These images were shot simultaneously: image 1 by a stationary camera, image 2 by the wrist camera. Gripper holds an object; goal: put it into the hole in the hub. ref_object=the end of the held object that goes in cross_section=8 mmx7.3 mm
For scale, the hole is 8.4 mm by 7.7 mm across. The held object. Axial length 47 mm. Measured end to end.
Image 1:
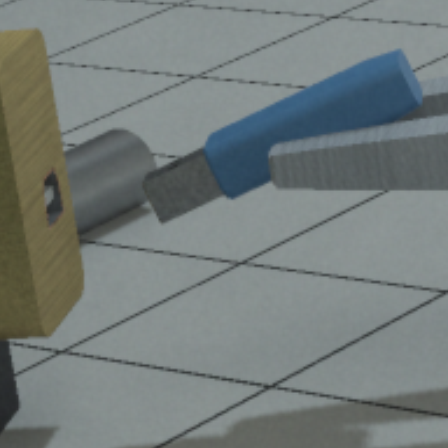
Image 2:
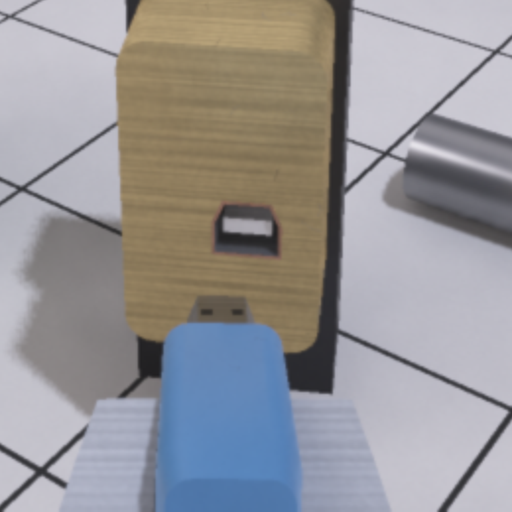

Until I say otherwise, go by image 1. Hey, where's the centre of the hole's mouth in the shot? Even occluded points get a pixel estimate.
(52, 197)
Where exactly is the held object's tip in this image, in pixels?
(153, 198)
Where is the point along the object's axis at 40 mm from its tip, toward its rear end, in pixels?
(371, 95)
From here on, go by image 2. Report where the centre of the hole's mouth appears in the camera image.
(246, 230)
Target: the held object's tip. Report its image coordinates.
(220, 324)
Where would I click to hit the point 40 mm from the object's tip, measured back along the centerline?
(228, 486)
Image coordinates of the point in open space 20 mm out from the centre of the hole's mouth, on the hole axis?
(226, 332)
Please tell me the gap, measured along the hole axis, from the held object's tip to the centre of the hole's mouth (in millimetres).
18 mm
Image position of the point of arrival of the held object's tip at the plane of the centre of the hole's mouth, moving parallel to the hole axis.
(238, 236)
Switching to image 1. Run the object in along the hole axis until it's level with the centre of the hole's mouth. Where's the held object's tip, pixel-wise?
(51, 205)
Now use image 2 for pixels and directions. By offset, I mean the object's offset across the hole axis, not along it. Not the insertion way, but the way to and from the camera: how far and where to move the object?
1 mm closer to the camera
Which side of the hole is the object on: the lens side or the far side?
the far side
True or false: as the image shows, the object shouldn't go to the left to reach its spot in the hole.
True
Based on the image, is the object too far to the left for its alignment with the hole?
Yes
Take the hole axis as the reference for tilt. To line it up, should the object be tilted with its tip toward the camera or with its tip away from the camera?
Tilt it 21° with its tip toward the camera.
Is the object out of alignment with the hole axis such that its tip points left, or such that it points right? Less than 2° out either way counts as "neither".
Left
